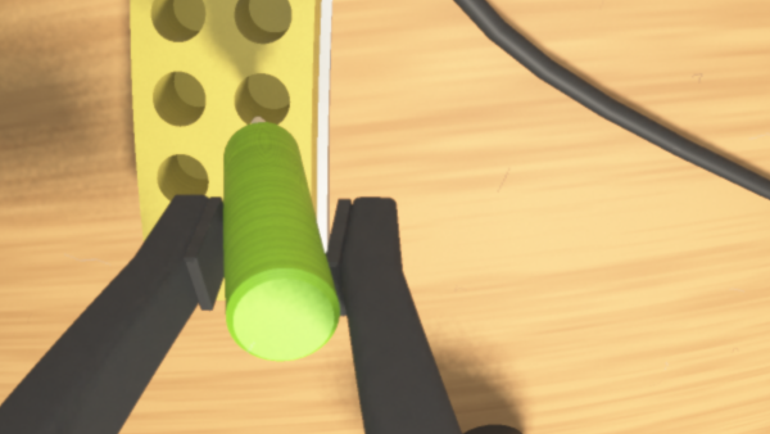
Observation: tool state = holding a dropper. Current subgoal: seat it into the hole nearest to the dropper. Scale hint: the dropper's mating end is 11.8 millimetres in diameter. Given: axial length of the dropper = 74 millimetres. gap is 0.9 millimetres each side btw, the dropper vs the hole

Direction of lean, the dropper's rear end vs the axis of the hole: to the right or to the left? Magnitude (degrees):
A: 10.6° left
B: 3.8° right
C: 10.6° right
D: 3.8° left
C
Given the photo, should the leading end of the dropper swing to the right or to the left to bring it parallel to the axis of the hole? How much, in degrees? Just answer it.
10.6° right
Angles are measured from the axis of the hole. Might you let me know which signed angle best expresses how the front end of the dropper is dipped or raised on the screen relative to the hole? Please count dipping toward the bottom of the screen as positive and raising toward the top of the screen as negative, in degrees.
-6.4°
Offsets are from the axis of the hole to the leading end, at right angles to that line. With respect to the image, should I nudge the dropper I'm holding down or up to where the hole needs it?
up
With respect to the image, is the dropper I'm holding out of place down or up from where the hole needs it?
down
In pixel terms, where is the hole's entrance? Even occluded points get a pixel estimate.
[261, 101]
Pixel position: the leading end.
[257, 121]
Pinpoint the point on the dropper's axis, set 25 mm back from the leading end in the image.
[262, 167]
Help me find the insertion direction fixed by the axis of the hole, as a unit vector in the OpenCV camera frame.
[-0.13, -0.31, 0.94]
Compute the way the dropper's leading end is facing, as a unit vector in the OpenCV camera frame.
[-0.31, -0.40, 0.86]
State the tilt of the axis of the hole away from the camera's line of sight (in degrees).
16.2
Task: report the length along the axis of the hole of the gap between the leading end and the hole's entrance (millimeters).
8.0
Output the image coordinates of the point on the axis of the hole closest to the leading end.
[256, 109]
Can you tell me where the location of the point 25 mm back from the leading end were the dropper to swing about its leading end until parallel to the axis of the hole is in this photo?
[237, 155]
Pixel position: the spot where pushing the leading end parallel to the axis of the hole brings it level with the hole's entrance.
[263, 112]
